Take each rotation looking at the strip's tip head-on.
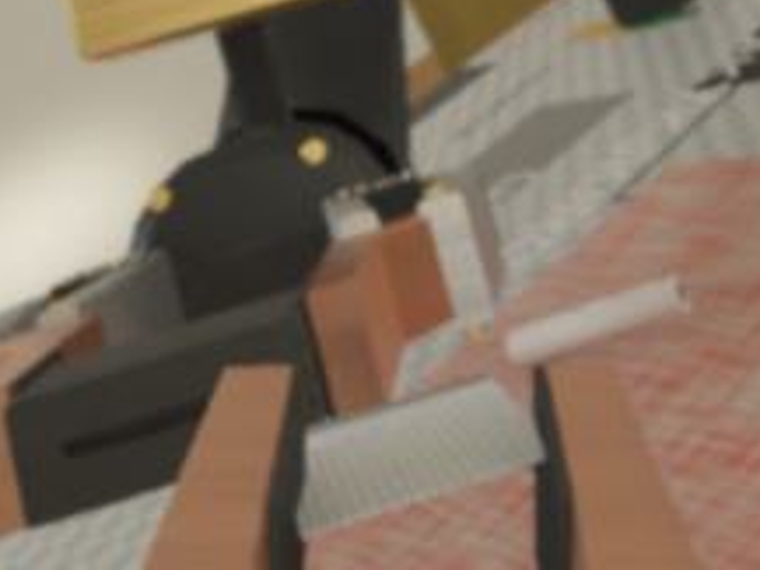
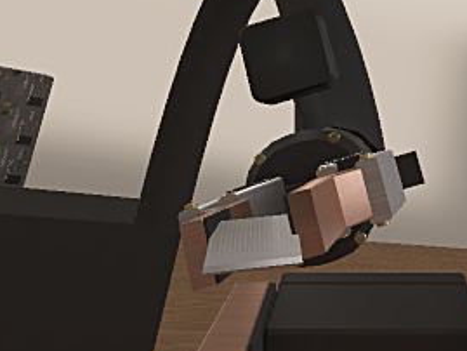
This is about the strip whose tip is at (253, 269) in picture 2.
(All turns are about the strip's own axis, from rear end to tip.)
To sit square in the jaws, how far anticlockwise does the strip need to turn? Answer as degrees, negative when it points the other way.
14
